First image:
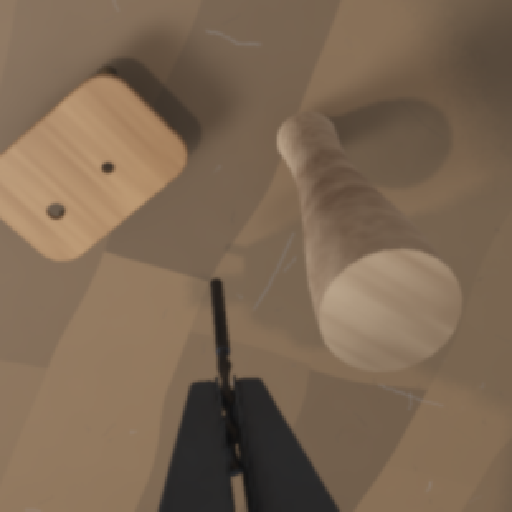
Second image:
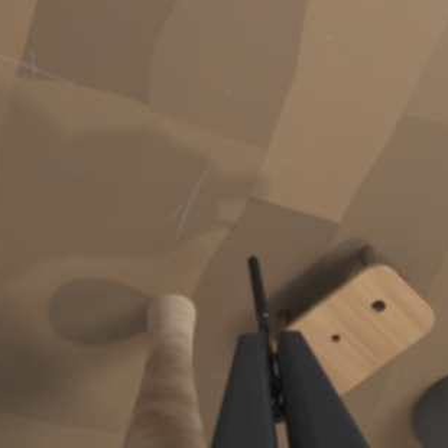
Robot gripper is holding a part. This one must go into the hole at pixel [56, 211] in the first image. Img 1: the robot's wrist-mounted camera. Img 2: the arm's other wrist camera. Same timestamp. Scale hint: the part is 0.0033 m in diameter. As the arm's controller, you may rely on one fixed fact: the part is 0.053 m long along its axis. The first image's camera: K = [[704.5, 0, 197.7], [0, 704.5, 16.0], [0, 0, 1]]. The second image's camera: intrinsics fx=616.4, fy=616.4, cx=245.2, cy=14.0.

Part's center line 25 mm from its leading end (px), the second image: (263, 323)
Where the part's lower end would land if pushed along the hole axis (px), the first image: (215, 277)
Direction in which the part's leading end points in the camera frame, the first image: [-0.04, -0.31, 0.95]
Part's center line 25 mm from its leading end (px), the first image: (223, 358)
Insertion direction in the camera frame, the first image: [-0.07, -0.28, 0.96]
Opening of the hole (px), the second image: (378, 306)
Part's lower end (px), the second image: (252, 260)
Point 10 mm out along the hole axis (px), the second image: (387, 331)
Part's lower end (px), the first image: (216, 282)
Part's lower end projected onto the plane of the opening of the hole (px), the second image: (252, 255)
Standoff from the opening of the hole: 2 mm
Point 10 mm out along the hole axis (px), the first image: (51, 235)
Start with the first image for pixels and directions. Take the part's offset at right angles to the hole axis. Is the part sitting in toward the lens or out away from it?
out
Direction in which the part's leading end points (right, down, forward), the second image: [-0.10, -0.26, 0.96]
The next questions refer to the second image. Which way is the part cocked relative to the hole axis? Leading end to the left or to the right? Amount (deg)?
2° left
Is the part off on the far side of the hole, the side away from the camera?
No
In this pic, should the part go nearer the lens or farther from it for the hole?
Farther
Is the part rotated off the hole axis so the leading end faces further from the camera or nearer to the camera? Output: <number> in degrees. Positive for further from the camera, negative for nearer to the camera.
1
